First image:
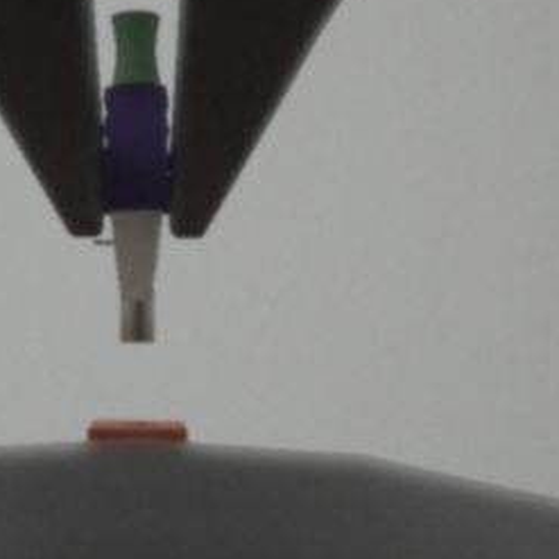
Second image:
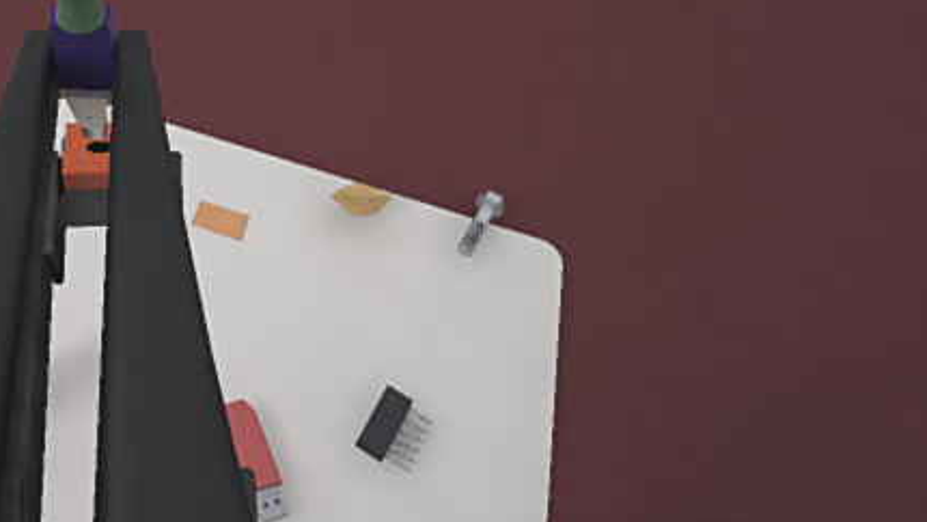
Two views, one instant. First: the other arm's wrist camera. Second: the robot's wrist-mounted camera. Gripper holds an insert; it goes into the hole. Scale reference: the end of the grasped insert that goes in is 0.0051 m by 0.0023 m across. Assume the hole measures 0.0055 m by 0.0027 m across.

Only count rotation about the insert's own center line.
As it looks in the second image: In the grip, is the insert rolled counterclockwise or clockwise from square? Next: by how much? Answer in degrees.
clockwise, 4°
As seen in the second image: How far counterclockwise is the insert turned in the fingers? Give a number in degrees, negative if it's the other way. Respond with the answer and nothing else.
-4
